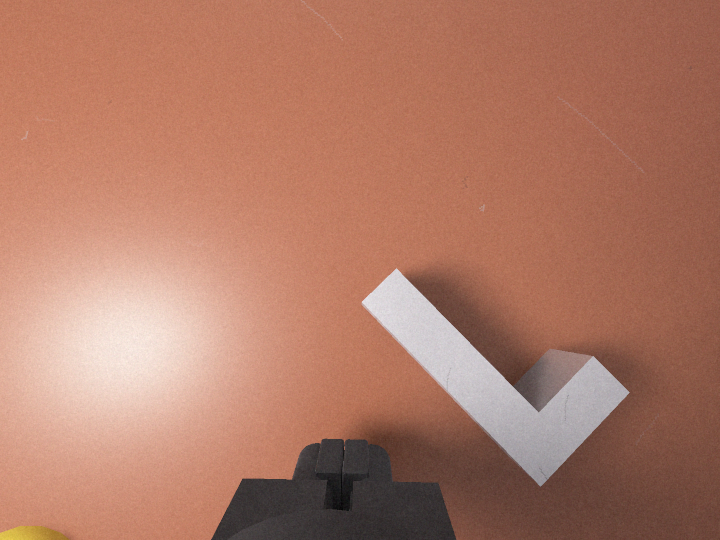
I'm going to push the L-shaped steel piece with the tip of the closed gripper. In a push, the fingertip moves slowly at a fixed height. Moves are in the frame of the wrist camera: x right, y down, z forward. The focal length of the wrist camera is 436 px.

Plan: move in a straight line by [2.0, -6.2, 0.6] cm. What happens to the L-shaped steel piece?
It slides, and turns clockwise by about 30° (seen from above).
